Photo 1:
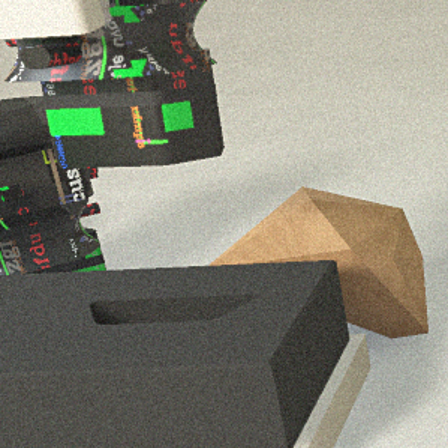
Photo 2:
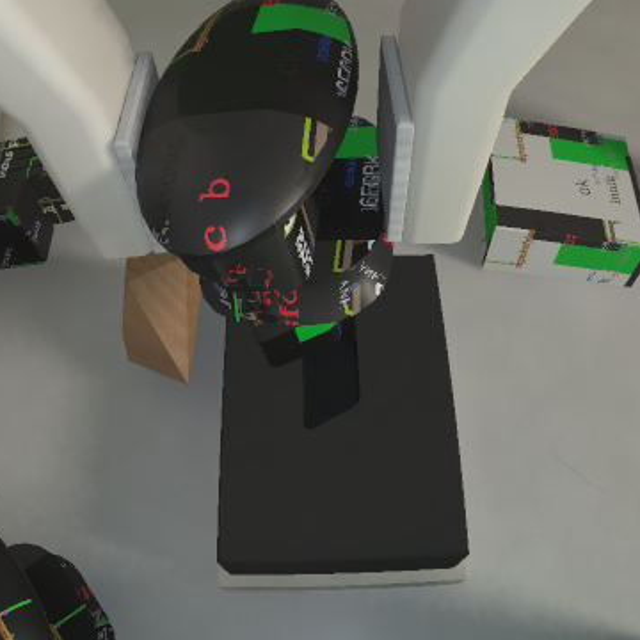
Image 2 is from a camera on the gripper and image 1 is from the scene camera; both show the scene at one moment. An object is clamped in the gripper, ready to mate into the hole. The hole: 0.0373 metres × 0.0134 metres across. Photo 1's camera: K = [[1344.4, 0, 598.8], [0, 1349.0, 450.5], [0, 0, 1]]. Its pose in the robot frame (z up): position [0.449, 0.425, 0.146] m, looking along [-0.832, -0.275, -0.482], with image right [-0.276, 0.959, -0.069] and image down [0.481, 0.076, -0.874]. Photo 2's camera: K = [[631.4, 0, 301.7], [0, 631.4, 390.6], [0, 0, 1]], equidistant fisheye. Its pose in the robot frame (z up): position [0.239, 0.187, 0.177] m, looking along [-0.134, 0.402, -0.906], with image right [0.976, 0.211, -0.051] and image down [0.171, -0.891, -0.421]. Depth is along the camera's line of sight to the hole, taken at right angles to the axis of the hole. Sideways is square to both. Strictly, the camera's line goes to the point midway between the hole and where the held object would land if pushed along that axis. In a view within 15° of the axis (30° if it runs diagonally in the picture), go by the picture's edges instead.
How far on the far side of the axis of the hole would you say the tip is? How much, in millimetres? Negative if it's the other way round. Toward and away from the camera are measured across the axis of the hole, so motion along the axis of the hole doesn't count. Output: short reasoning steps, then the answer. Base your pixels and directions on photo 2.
Photo 2: tip at x=315, y=289, hole at x=330, y=356
Photo 1: tip at x=129, y=162, hole at x=165, y=309
Let g be the gap along the axis, d the offset away from photo 2's camera, and s the offset to the right in photo 2
s ≈ -2.5 mm
In photo 2 it looks 13.5 mm out along the axis: 0.47 g + 0.88 d + 0.02 s = 13.5
In photo 1 it looks 30.0 mm out along the axis: 0.94 g - 0.14 d - 0.32 s = 30.0
Solving: g = 30.9 mm, d = -1.1 mm
Answer: -1.1
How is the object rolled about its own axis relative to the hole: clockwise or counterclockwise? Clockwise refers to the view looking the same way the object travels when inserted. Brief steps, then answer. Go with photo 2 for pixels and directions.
Across its tip, its midline runs from x=286, y=288 to x=346, y=289
Matched to the hole, that would run from x=285, y=292 to x=346, y=285
So it's rolled about 9° clockwise
Answer: clockwise
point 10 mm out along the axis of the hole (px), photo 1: x=154, y=265
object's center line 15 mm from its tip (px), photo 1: x=115, y=85
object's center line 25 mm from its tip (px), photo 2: x=288, y=206
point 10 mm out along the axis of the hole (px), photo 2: x=329, y=336
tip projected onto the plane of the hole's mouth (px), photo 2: x=319, y=361
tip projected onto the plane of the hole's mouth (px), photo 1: x=164, y=305
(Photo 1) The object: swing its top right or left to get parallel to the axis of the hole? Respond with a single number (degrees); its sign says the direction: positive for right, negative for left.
-3
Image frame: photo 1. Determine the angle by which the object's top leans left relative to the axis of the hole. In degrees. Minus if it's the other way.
-3
